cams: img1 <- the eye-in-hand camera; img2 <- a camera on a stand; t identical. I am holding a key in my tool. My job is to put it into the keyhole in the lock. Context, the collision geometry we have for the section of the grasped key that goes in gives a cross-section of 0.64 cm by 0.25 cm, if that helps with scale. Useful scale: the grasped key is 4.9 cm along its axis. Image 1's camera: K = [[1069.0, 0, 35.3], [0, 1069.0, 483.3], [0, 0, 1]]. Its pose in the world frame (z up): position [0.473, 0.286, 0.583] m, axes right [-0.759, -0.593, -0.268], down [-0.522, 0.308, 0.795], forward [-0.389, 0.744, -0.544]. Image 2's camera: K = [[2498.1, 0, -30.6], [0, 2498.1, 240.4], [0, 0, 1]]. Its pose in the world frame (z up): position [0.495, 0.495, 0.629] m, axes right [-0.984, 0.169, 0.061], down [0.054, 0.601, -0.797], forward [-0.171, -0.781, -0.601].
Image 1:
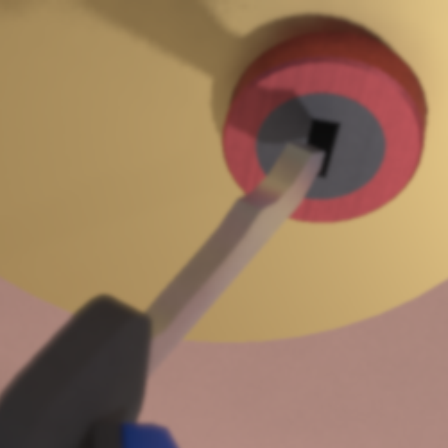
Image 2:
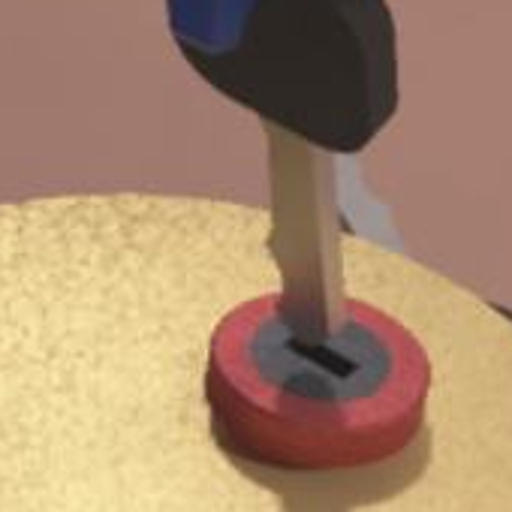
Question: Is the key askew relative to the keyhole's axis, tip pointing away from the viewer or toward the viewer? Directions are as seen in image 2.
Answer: away
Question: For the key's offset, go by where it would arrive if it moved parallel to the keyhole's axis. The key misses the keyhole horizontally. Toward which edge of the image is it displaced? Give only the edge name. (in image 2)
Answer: left
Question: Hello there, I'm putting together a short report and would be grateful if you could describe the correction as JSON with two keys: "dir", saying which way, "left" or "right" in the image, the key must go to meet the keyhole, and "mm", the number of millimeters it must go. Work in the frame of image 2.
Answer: {"dir": "right", "mm": 1.2}
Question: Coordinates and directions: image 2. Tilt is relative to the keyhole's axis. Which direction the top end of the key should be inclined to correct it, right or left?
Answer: It should be inclined to the right.
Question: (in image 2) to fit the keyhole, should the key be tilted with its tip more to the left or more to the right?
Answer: left
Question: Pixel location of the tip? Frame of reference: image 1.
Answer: (310, 155)
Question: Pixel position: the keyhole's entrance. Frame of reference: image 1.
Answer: (319, 148)
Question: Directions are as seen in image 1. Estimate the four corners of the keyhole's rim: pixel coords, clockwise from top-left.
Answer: (312, 117), (341, 122), (326, 178), (298, 173)
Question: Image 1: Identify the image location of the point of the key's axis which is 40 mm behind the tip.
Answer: (64, 430)
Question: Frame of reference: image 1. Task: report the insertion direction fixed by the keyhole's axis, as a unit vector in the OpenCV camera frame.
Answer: [0.27, -0.80, 0.54]
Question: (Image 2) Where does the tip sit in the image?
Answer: (310, 331)
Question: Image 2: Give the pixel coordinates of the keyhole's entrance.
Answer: (320, 355)
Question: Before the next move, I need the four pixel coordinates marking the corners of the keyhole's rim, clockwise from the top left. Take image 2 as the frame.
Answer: (280, 345), (299, 331), (361, 366), (342, 380)
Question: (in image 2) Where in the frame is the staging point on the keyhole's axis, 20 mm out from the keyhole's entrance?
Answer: (356, 167)
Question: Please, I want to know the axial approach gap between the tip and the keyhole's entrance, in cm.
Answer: 0.25 cm
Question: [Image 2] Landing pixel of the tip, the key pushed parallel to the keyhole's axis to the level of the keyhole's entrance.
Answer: (306, 354)
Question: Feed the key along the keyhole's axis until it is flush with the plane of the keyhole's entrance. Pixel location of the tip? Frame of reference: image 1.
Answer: (313, 138)
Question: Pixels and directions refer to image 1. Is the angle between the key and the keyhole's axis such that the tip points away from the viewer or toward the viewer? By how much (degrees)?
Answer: 0 degrees
